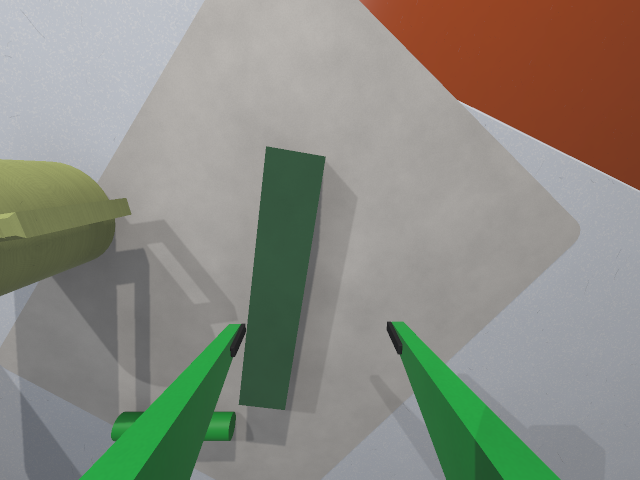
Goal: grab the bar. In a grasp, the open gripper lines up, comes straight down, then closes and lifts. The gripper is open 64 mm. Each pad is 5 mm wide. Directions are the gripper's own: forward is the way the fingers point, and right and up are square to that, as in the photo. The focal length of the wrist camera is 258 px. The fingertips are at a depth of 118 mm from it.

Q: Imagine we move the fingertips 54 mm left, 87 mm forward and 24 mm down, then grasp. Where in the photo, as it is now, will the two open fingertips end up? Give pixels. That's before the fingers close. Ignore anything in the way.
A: (208, 291) and (288, 290)

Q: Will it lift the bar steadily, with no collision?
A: No

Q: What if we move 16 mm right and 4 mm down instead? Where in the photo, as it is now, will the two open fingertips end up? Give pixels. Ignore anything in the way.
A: (282, 334) and (420, 332)

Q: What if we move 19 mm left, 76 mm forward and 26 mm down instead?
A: (250, 300) and (333, 299)

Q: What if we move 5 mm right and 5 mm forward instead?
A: (259, 320) and (394, 319)

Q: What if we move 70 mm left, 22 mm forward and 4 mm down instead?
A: (126, 312) and (246, 310)
